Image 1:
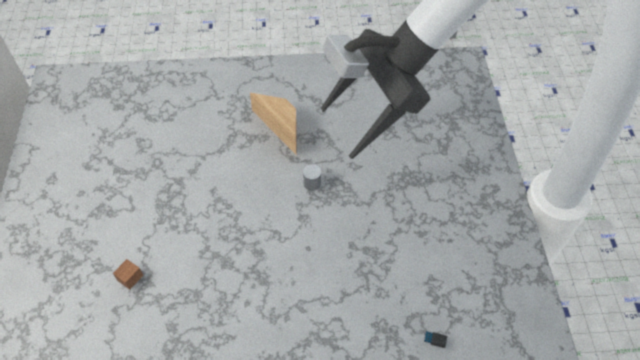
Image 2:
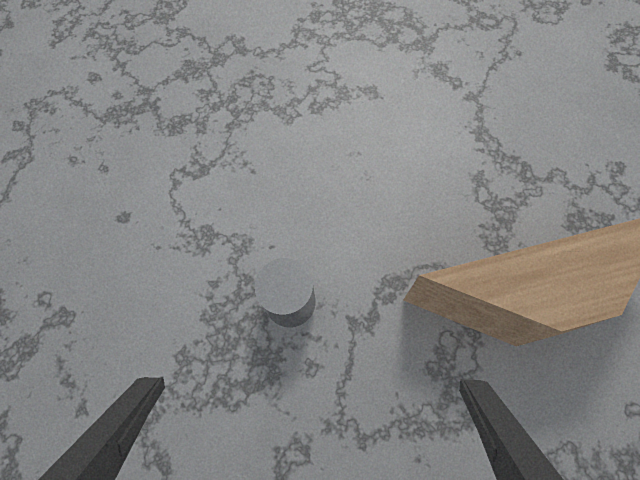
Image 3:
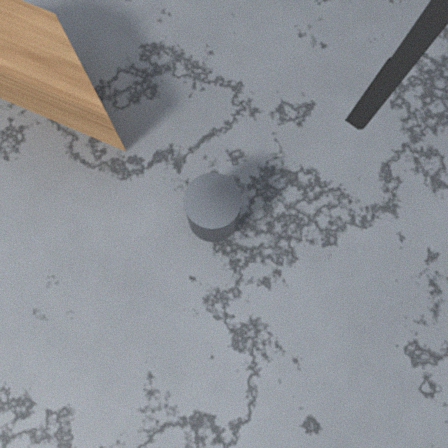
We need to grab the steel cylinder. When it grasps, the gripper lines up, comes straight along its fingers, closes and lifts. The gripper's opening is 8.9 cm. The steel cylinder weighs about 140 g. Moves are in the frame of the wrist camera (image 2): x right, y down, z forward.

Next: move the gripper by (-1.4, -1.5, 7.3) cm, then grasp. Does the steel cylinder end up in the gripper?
Yes

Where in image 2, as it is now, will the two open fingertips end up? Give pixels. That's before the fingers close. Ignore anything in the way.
(193, 297) and (376, 297)

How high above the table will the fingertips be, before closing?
2.1 cm
